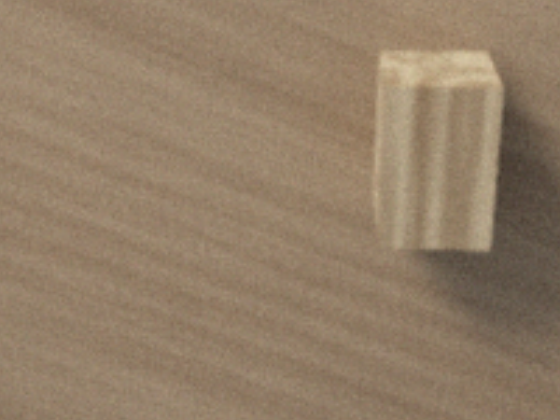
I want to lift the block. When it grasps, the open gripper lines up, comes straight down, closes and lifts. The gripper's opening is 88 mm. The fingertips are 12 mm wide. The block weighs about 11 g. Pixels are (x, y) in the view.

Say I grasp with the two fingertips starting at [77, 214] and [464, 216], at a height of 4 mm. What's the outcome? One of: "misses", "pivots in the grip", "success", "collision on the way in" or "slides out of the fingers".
collision on the way in
